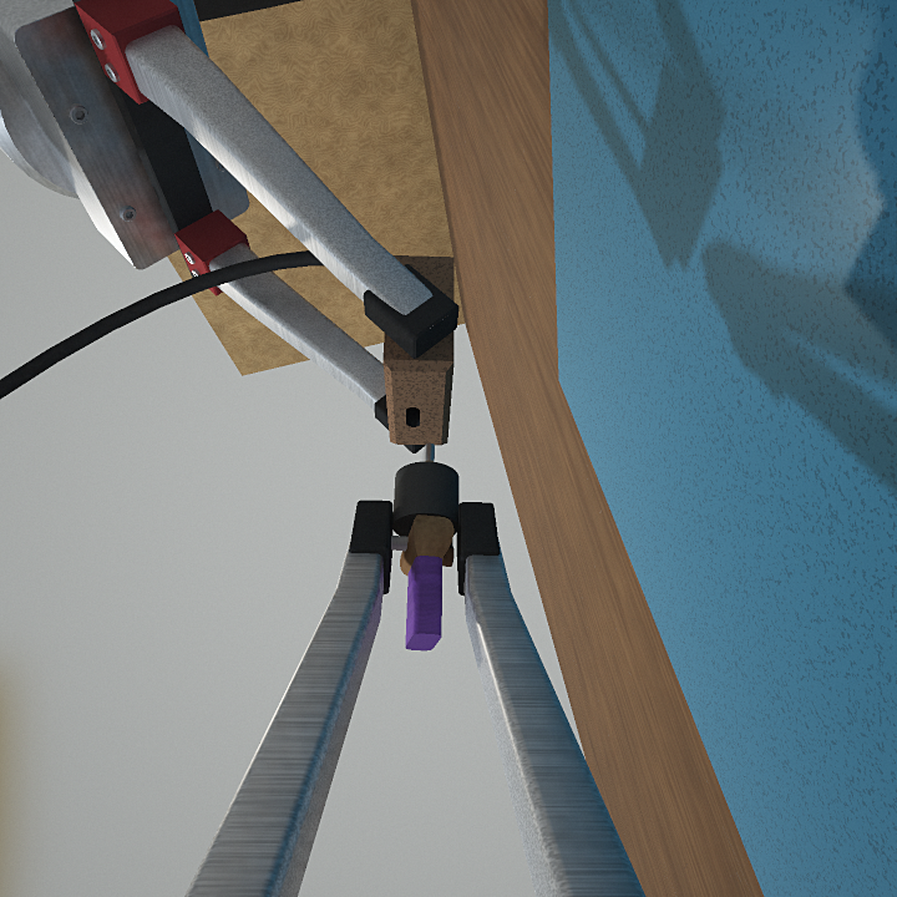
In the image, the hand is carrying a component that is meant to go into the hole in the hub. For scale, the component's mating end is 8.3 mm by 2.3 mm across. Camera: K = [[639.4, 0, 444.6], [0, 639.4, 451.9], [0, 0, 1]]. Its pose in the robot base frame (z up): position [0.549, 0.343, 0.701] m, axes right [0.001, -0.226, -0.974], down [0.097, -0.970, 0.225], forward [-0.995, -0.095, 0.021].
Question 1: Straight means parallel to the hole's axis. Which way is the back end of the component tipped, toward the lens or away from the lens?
Toward the lens
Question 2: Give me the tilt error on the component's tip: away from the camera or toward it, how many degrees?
Away from the camera, 3°
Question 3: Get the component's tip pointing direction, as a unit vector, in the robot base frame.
[-0.60, 0.78, -0.19]
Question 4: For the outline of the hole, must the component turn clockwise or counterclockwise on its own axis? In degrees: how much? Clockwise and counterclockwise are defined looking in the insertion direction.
Counterclockwise, 10 deg
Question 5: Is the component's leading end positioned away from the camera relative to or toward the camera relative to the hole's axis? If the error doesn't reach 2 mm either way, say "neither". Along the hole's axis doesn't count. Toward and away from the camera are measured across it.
Away
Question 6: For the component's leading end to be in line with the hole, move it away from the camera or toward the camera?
Toward
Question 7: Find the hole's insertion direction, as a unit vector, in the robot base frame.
[-0.55, 0.81, -0.19]
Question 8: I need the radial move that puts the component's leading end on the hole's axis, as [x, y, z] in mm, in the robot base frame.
[2.7, 2.6, 3.2]
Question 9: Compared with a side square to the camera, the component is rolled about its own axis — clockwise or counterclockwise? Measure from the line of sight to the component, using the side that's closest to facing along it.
Clockwise
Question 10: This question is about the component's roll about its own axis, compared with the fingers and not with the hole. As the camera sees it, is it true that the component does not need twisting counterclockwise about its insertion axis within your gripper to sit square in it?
No
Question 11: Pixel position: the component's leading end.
[427, 451]
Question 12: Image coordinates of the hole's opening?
[413, 417]
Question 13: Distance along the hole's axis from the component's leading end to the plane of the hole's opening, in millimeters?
8 mm
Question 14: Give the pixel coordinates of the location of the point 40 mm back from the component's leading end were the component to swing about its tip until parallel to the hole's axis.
[424, 616]
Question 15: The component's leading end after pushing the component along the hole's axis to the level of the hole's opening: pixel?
[428, 424]
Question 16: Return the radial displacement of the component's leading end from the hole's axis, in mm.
5 mm
